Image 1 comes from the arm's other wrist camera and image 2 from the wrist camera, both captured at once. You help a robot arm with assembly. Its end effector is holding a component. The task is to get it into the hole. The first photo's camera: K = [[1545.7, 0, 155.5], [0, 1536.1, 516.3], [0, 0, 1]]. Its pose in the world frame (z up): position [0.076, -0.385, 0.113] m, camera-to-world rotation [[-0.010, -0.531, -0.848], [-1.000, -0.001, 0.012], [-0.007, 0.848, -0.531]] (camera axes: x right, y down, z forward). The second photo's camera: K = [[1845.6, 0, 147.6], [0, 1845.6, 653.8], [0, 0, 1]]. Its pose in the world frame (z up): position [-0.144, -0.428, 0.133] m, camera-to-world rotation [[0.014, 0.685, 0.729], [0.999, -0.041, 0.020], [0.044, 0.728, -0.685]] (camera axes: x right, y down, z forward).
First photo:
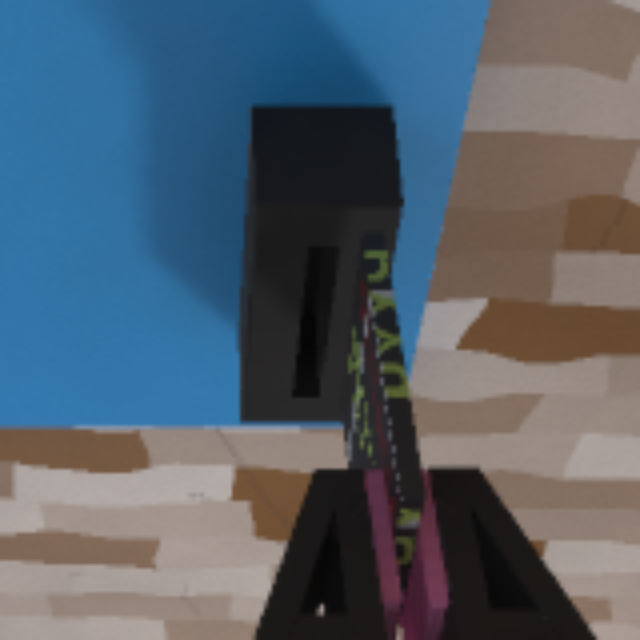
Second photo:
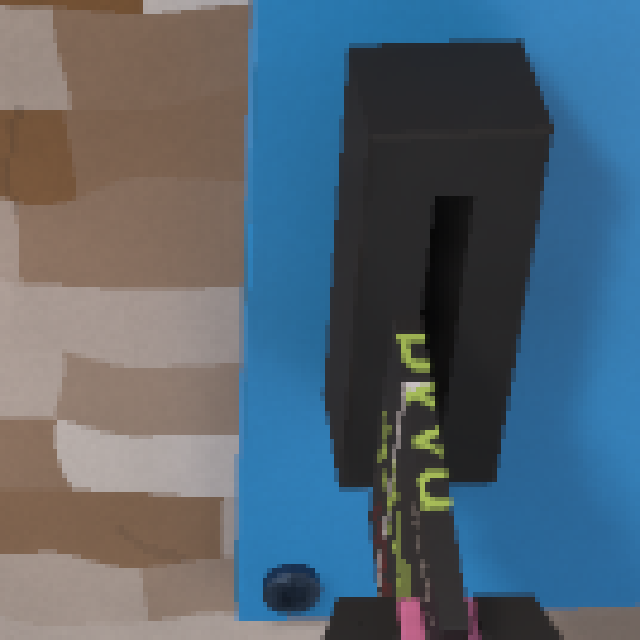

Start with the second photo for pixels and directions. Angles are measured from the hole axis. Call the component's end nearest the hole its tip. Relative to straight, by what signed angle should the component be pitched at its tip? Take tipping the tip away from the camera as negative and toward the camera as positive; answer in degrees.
-5°
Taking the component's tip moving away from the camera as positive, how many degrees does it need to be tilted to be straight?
5°
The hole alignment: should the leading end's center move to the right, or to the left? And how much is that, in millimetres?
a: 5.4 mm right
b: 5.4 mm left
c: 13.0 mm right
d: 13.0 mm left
a
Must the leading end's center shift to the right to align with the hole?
Yes
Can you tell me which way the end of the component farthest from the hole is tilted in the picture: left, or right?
Left
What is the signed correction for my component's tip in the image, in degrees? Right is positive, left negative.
-3°
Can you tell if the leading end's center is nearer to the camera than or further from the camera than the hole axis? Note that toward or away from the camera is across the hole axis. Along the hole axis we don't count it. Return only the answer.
Further
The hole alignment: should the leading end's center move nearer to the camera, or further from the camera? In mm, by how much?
4.8 mm nearer
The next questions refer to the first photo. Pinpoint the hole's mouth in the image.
(314, 326)
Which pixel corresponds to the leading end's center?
(360, 321)
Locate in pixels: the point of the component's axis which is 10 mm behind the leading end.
(370, 395)
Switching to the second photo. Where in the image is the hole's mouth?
(438, 326)
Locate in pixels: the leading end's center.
(392, 419)
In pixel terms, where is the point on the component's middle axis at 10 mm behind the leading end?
(404, 508)
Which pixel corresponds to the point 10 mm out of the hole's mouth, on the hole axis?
(457, 402)
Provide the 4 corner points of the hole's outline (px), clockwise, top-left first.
(434, 196), (474, 195), (441, 441), (406, 442)
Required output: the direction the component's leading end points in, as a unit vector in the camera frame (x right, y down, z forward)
[-0.02, -0.79, 0.61]
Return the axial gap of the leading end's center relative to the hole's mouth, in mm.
4.4
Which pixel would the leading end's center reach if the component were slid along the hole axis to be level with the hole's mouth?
(385, 386)
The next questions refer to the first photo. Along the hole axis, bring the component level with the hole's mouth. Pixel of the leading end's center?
(357, 288)
